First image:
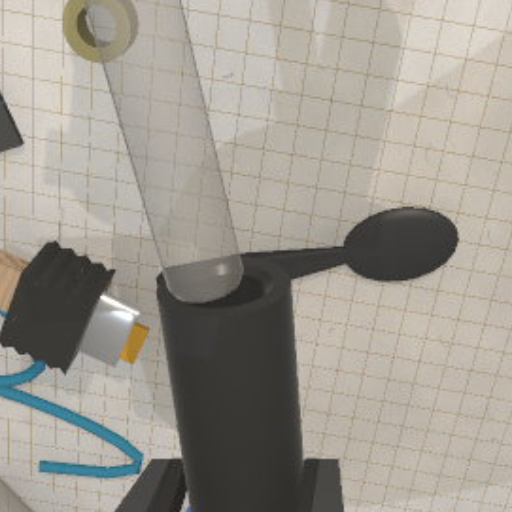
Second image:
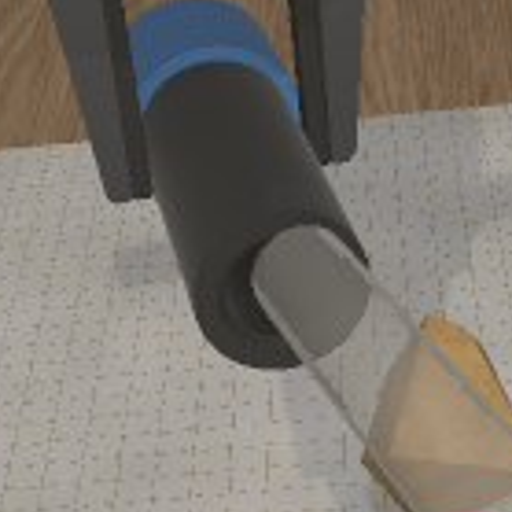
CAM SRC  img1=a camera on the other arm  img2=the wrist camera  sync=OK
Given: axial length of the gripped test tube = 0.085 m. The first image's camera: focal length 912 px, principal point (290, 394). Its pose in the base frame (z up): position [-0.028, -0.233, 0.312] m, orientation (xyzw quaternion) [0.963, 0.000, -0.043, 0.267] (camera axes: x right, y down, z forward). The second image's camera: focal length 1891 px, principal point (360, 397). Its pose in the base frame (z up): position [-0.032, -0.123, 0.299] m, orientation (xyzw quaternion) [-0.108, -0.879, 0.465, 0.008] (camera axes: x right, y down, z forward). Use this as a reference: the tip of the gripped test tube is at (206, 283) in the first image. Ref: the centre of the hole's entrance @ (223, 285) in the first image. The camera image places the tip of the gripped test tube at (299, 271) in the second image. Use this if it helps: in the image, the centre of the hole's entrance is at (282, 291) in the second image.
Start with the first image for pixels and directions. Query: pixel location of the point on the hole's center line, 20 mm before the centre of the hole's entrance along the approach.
(206, 134)

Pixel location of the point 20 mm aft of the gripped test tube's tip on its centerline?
(168, 135)

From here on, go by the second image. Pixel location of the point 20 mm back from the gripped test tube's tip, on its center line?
(364, 350)

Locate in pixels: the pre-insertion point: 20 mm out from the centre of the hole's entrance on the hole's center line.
(326, 395)

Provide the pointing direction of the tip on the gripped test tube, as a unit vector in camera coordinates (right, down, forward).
[-0.31, -0.40, 0.86]

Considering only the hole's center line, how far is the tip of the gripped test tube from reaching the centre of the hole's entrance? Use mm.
1.6 mm

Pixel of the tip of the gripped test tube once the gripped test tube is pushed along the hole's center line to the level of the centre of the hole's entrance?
(296, 263)

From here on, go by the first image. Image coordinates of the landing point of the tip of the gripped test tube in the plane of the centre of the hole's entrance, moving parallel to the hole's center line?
(208, 294)

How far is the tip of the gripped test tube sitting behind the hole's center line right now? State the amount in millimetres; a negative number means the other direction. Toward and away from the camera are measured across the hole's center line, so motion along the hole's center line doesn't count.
-2.4

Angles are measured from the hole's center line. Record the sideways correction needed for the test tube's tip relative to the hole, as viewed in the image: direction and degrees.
Left, 6.6°

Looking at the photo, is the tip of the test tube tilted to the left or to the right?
To the right.

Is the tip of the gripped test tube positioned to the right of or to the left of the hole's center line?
Left

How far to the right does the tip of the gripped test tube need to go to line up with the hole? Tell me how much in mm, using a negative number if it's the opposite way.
2.2

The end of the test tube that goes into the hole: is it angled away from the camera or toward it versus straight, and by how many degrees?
Away from the camera, 4.5°

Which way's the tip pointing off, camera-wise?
Away from the camera.

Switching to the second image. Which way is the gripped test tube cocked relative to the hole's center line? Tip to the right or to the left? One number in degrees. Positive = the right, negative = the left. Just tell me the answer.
-6.8
